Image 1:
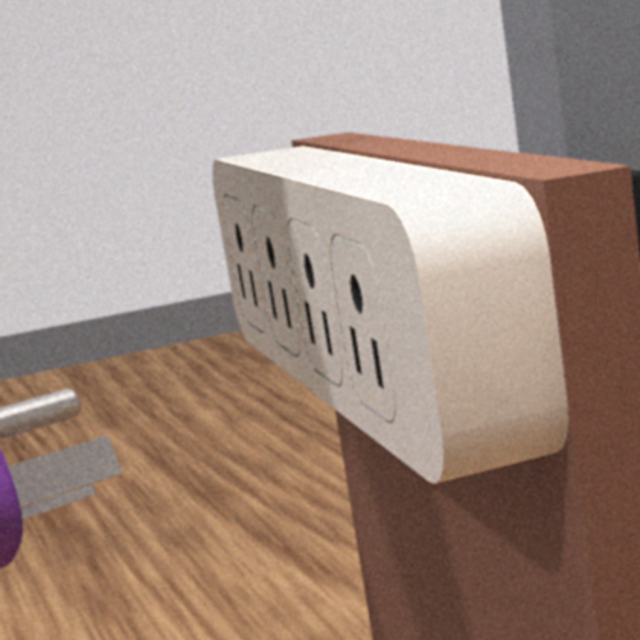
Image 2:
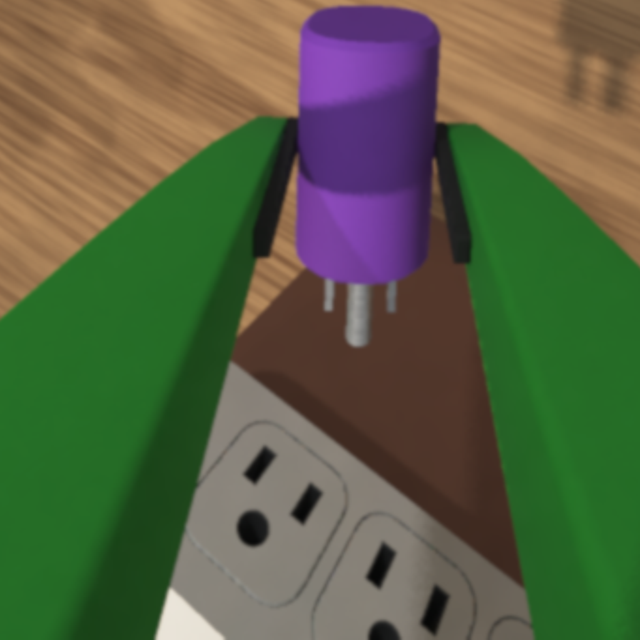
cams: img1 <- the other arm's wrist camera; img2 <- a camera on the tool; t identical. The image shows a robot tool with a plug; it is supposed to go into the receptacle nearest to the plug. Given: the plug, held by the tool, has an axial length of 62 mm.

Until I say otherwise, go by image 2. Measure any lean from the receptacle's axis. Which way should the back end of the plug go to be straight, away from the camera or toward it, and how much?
Toward the camera, 4 degrees.
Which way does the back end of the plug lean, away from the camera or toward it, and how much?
Away from the camera, 4 degrees.
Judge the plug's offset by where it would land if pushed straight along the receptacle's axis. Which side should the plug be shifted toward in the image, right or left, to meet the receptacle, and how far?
Left, 2.0 mm
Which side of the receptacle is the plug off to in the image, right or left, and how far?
Right, 2.0 mm
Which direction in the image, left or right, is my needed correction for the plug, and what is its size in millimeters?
Left, 2.0 mm
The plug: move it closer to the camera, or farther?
Closer
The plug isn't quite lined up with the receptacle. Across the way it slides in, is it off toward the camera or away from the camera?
away
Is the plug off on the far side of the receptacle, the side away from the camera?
Yes
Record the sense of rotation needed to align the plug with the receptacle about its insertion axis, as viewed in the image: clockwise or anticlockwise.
clockwise
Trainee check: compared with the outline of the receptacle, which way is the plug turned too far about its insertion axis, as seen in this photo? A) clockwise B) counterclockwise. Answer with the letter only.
B
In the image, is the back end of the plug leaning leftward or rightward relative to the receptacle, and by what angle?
Leftward, 19°
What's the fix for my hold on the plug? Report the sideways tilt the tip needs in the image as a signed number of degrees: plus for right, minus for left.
-19°
